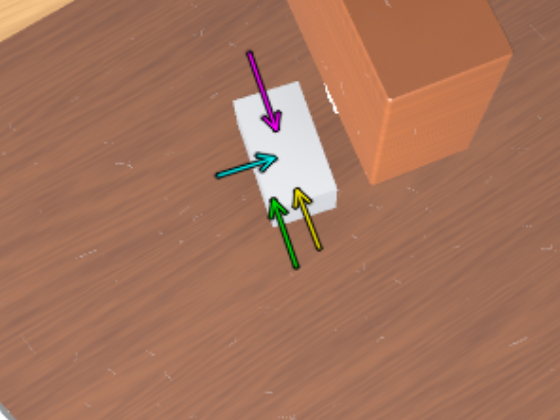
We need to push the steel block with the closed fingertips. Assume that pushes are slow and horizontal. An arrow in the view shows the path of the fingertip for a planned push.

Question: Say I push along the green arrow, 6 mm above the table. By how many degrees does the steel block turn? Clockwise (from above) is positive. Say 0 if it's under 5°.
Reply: 12
